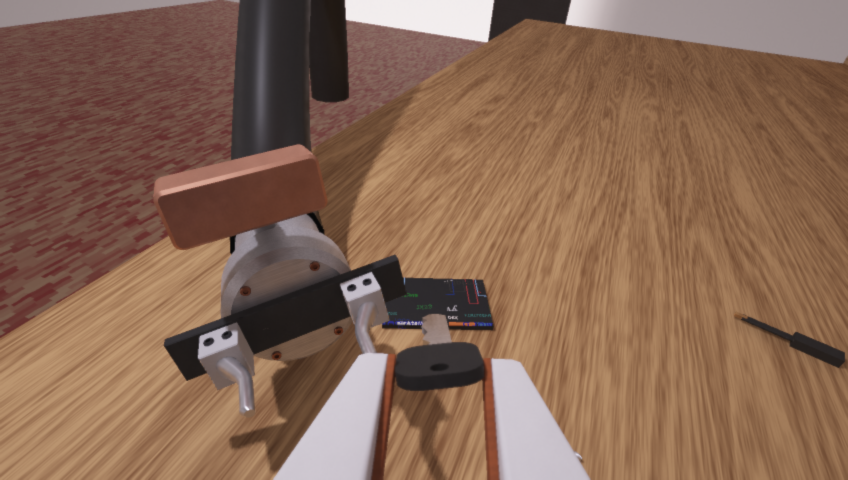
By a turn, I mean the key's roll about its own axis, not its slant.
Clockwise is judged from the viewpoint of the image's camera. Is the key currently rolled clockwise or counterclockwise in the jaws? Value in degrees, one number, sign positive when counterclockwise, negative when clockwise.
+7
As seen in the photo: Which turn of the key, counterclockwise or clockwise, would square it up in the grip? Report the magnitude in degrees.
Clockwise, 7°
